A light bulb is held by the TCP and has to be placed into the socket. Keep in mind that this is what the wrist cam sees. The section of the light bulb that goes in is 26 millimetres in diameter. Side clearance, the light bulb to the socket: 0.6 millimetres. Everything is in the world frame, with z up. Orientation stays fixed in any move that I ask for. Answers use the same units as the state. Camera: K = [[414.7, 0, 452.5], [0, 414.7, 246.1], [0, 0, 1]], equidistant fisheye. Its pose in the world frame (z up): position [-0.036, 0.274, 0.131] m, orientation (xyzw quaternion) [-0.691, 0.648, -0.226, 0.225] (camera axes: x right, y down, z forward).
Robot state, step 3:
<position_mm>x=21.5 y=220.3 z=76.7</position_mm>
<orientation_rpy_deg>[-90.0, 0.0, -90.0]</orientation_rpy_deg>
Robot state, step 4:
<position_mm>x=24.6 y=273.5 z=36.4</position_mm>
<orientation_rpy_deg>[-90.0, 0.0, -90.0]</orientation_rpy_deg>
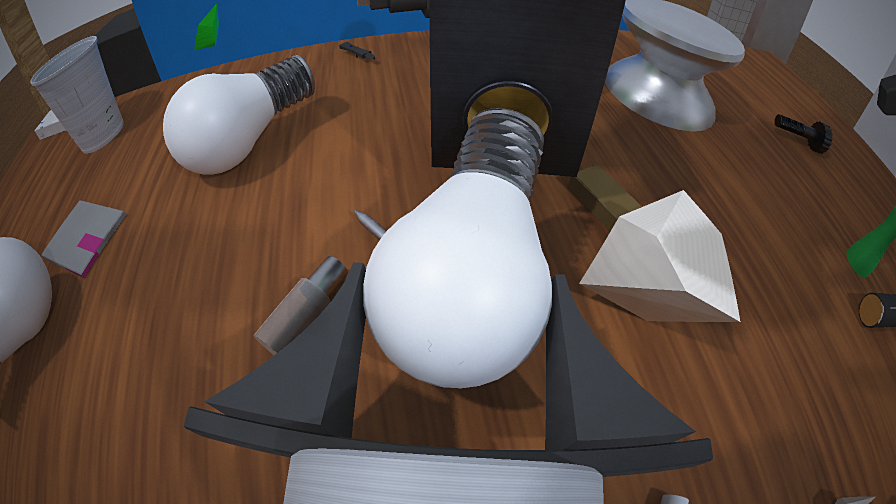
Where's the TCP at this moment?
x=24.6 y=273.5 z=36.4
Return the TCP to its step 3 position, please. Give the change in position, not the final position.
x=-3.1 y=-53.2 z=40.3
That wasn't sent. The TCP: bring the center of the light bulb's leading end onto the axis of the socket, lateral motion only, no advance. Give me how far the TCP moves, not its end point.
x=0.0 y=-0.3 z=2.0
